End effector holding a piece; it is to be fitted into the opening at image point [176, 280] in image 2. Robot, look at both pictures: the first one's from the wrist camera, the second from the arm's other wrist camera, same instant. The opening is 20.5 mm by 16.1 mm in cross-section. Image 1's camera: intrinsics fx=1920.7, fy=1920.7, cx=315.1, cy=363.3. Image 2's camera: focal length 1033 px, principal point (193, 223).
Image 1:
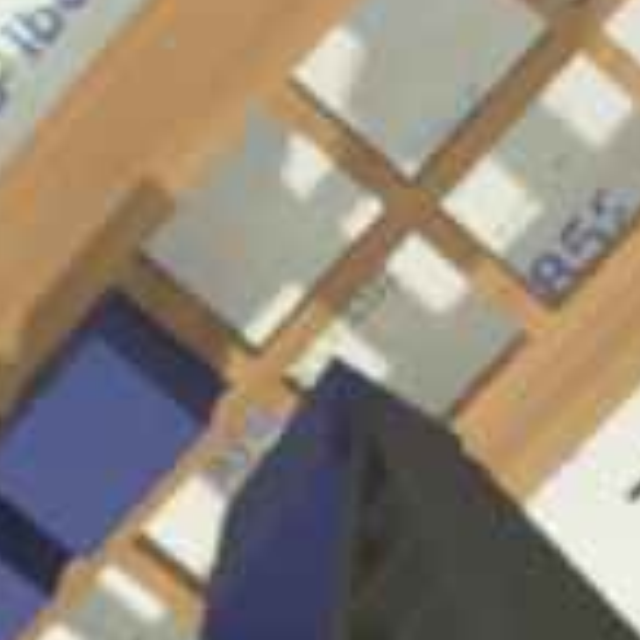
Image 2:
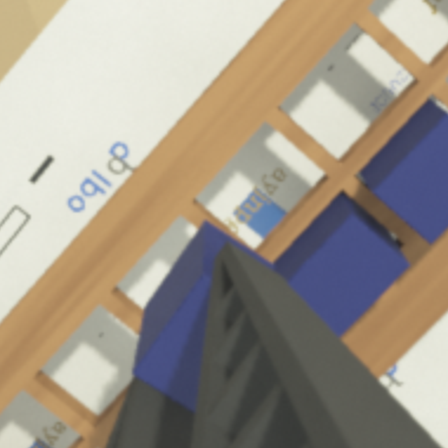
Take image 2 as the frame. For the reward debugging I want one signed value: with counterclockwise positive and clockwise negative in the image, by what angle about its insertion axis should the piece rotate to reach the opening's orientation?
-7°

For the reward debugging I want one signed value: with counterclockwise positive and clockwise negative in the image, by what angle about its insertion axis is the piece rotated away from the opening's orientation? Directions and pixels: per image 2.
7°

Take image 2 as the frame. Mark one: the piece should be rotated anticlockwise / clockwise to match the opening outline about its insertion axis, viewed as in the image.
clockwise

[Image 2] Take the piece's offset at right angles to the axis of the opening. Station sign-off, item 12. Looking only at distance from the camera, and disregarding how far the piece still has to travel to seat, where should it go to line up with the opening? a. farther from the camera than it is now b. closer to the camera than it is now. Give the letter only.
a

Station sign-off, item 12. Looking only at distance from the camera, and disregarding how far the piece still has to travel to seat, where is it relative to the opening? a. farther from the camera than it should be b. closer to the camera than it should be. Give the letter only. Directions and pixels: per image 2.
b

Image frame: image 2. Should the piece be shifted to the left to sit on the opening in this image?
Yes

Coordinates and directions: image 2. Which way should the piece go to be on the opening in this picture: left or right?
left

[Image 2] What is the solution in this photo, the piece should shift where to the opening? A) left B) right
A
